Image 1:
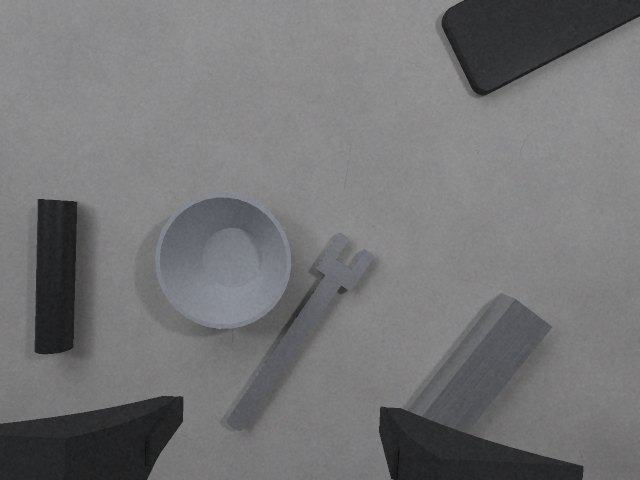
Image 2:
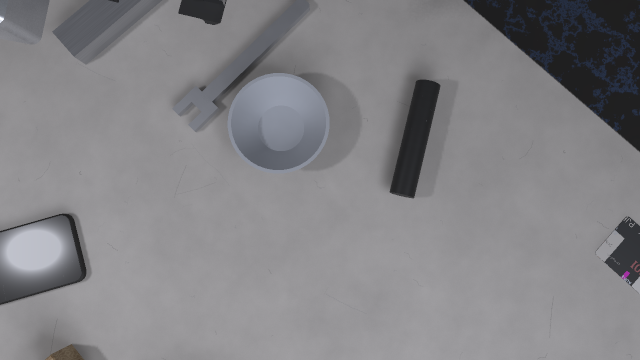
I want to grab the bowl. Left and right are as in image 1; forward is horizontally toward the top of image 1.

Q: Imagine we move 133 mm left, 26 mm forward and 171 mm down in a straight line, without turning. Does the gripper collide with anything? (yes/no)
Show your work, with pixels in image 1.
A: Path of the gripper's tip: [281, 413] to [130, 261]
Height above the table: 205 mm to 33 mm
Nothing is in the way.
Answer: no
